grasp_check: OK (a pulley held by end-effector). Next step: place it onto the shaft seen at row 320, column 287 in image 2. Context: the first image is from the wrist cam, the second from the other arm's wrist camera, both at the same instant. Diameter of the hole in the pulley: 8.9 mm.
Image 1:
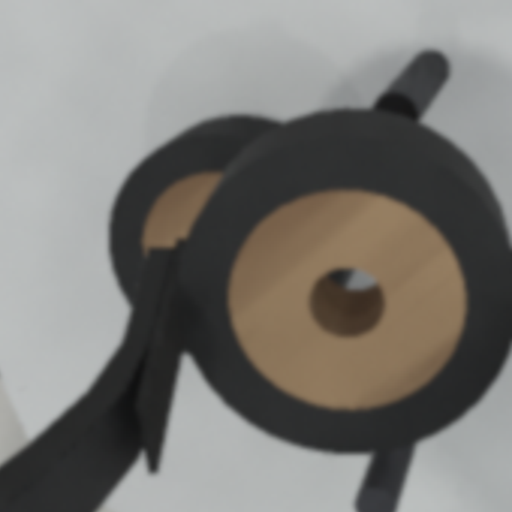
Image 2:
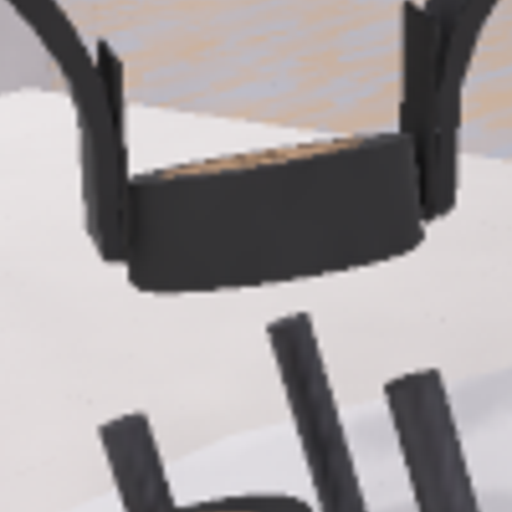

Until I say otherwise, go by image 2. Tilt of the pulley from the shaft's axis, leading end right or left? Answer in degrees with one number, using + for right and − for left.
-8
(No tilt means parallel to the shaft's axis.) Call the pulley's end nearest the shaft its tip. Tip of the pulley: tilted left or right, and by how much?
Left by 8°
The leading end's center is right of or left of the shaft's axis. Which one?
right
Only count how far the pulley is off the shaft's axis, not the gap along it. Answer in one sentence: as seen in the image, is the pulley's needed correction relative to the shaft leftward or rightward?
Its needed correction is leftward.
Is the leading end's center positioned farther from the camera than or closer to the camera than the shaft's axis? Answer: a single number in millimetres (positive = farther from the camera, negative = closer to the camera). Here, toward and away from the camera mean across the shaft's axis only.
-16.7
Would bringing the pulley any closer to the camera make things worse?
Yes
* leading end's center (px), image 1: (354, 257)
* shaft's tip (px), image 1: (394, 116)
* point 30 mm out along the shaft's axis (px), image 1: (345, 180)
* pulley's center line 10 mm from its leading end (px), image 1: (349, 287)
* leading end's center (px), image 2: (276, 265)
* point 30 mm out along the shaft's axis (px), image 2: (227, 122)
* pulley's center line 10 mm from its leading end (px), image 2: (265, 192)
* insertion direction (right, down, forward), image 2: [0.31, 0.93, 0.21]
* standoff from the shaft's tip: 10.7 mm
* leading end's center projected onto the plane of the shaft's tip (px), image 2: (298, 339)
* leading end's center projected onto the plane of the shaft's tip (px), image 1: (371, 230)
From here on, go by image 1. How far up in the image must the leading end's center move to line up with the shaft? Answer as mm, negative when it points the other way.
16.4
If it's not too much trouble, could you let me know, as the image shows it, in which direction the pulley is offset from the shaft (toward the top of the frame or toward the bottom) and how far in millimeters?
Toward the bottom of the frame, 16.4 mm
